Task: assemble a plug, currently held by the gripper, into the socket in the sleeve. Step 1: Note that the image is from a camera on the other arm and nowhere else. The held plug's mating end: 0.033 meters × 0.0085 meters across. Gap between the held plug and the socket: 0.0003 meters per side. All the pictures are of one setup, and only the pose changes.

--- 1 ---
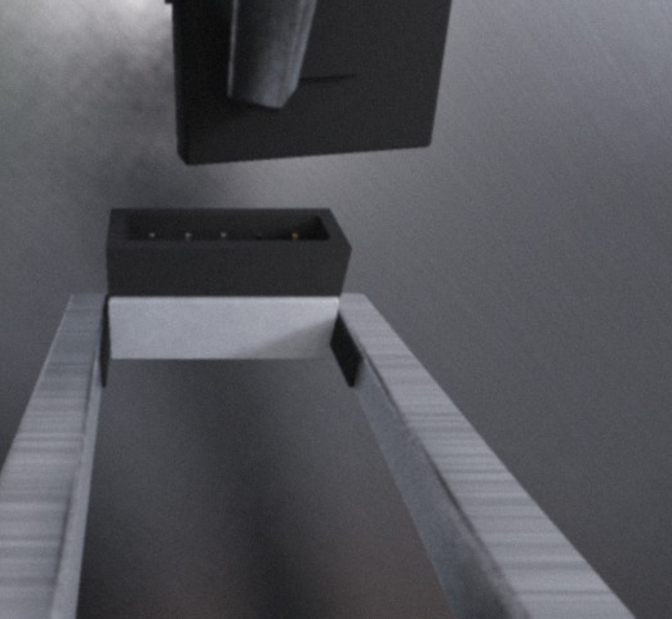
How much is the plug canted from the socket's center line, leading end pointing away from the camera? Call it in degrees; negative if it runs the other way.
-10
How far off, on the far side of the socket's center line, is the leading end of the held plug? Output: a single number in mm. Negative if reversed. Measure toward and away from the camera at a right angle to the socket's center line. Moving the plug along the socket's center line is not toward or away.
-7.4
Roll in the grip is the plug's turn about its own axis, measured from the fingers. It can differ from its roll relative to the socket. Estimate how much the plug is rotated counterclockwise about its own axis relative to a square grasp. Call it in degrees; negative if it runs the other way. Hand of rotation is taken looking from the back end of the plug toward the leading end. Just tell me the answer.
33
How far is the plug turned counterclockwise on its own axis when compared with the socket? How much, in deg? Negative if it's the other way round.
6
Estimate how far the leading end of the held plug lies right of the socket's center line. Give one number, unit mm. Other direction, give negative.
9.9
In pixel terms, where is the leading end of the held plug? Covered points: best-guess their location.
(300, 151)

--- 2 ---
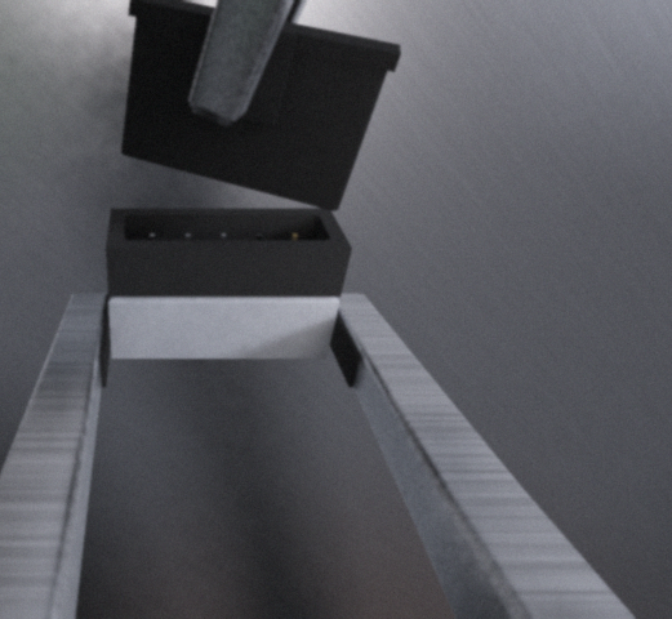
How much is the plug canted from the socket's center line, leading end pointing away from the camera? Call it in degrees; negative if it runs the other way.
-2
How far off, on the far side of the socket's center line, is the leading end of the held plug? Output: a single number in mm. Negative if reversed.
-3.4
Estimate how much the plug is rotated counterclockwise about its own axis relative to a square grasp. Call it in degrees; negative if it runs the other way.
0
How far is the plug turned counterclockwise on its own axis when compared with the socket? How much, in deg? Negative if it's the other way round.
-20
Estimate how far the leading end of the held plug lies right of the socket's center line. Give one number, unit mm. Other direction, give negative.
0.3
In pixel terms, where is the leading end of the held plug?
(230, 173)

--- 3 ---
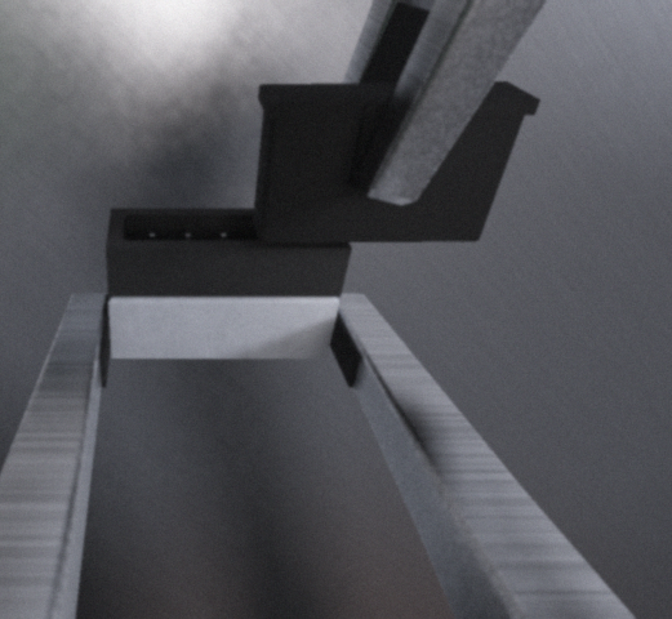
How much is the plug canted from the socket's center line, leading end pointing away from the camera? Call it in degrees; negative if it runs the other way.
0
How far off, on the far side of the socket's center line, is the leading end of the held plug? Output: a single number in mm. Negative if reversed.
-0.2
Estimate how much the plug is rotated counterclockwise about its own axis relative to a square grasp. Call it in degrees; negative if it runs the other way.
0
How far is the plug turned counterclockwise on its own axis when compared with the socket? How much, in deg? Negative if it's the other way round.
-1
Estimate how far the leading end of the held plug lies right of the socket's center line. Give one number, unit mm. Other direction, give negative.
21.4
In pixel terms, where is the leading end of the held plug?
(361, 229)

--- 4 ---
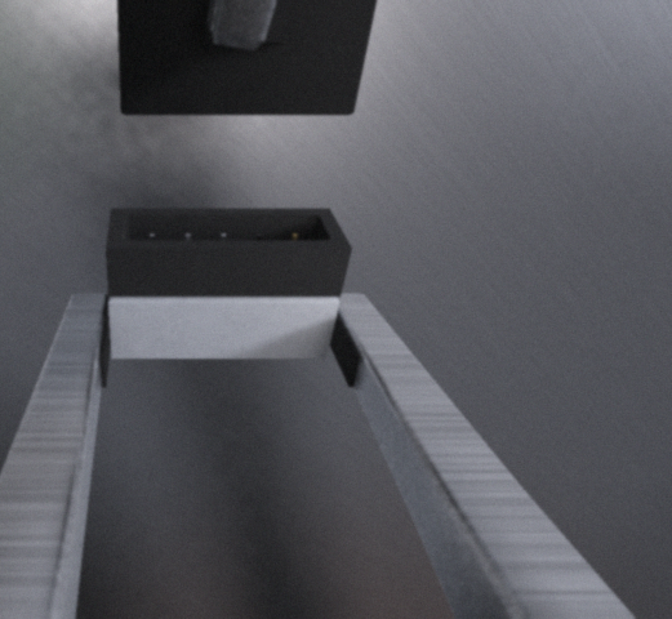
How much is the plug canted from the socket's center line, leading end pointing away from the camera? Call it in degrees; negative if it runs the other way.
0
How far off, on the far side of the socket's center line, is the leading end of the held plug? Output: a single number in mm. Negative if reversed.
0.0
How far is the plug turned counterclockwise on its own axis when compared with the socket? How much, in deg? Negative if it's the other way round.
0
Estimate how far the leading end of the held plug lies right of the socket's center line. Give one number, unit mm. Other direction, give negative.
0.0
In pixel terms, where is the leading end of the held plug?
(234, 106)

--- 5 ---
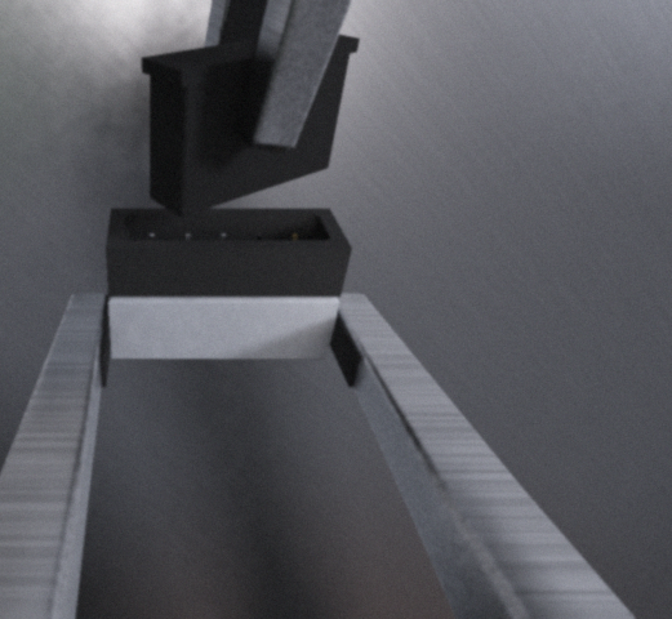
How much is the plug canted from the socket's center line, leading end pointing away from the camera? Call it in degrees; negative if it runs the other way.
0
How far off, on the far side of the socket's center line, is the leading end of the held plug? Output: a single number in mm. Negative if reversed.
4.5
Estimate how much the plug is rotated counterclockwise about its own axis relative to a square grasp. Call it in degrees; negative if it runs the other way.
23
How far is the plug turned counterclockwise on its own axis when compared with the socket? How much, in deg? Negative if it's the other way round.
35
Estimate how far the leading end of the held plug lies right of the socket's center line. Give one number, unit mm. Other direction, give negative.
2.5
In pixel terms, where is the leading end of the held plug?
(243, 182)

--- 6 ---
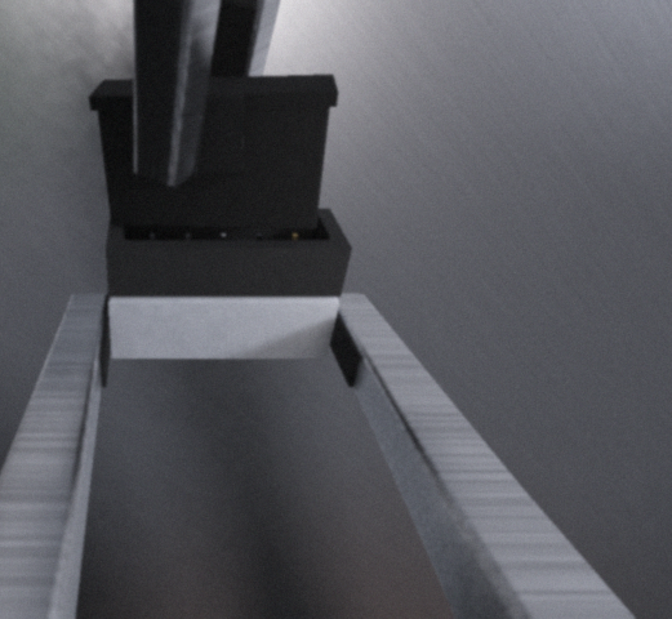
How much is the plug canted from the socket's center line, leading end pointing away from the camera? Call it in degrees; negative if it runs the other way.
1
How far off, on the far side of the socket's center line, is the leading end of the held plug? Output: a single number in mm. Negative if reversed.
0.5
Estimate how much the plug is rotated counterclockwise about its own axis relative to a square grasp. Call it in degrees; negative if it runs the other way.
21
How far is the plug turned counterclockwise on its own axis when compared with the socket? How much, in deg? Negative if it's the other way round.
-10
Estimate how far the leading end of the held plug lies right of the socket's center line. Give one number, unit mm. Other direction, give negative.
-2.1
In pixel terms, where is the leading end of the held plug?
(212, 215)

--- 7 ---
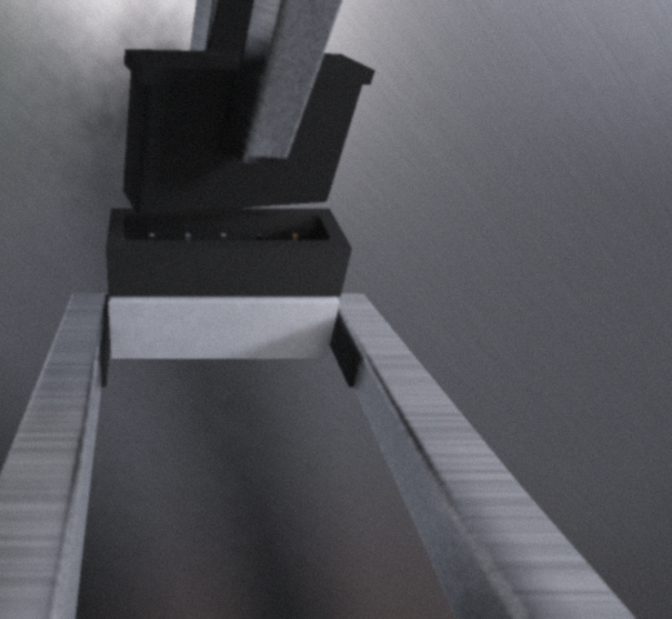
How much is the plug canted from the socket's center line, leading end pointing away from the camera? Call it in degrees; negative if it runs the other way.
0
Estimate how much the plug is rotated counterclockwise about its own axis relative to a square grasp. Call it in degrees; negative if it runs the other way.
2
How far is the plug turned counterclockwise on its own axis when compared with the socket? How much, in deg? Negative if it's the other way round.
18
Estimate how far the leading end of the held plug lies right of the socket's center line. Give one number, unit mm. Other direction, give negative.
0.0
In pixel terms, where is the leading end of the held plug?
(227, 196)

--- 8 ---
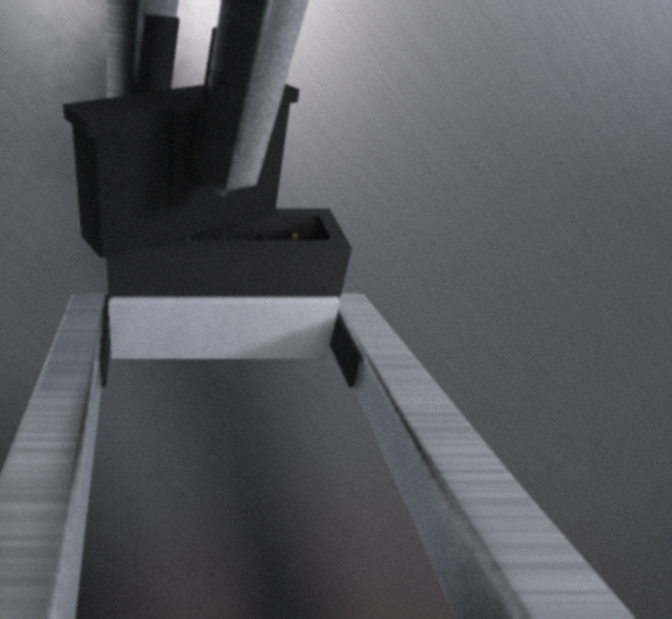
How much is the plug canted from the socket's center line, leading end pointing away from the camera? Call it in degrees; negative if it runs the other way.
0
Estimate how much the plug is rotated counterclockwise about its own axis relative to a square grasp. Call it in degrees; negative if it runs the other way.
-15
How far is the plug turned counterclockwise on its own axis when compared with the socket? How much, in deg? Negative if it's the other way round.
27
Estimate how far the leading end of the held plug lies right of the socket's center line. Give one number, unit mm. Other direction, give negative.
-7.1
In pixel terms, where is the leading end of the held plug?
(181, 225)
